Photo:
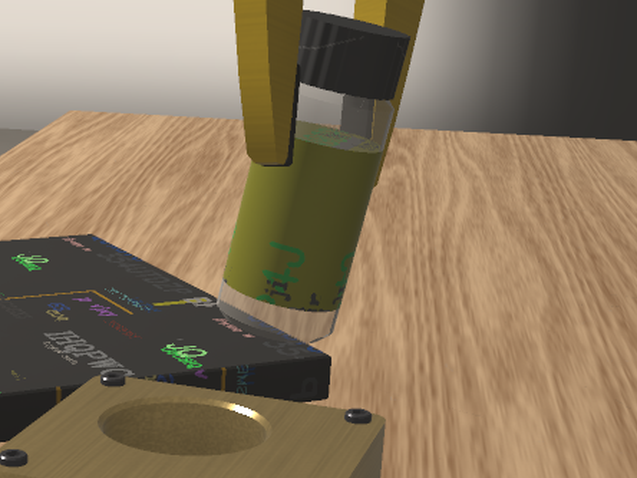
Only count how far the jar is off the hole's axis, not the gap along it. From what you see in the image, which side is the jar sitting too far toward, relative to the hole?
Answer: The right
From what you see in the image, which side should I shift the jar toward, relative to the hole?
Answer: The left
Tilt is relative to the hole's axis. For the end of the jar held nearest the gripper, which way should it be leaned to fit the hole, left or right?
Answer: left
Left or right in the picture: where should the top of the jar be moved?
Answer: Left
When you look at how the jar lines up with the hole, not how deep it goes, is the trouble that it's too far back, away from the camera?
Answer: Yes
